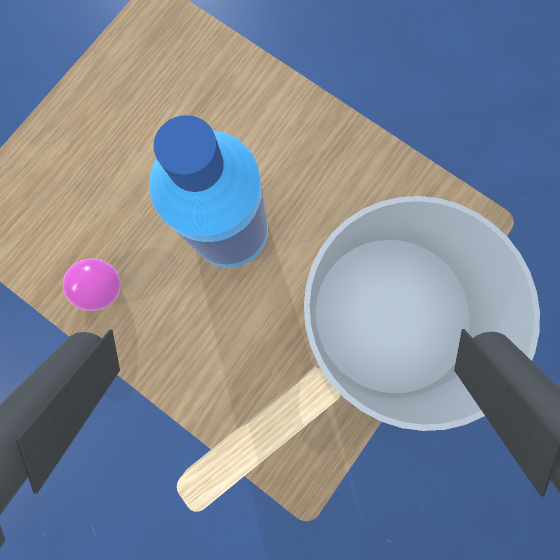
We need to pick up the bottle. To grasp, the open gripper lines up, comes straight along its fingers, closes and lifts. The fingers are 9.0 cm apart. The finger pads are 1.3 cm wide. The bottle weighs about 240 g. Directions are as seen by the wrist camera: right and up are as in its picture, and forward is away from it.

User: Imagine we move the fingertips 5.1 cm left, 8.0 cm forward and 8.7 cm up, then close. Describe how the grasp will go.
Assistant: It's held firmly, and lifts cleanly.

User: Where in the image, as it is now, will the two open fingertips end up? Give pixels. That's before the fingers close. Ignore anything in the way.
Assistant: (79, 135) and (270, 133)

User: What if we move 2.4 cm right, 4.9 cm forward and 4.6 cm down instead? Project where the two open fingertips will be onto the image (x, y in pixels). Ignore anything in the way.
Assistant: (230, 446) and (461, 447)
